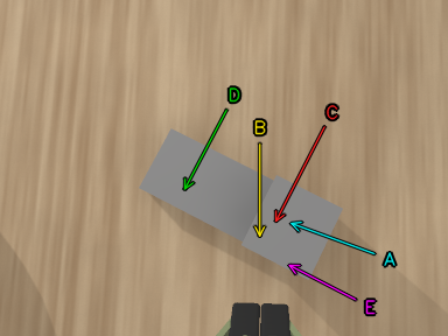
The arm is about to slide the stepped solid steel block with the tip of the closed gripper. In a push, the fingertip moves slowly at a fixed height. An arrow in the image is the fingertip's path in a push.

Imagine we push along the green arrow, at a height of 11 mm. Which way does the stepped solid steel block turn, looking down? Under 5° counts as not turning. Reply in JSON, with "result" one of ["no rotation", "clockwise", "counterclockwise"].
{"result": "counterclockwise"}
